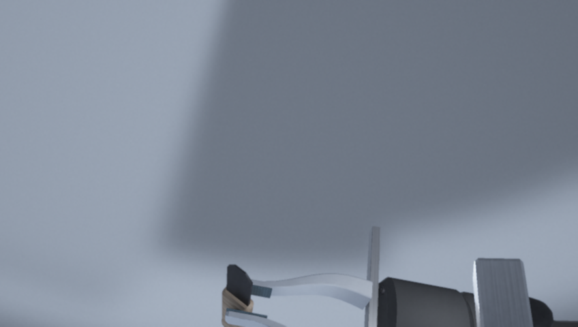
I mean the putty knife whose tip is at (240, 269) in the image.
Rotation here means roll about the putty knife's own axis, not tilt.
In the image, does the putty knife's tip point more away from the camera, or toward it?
Toward
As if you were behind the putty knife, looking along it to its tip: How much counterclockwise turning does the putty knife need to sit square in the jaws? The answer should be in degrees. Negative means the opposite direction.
-28
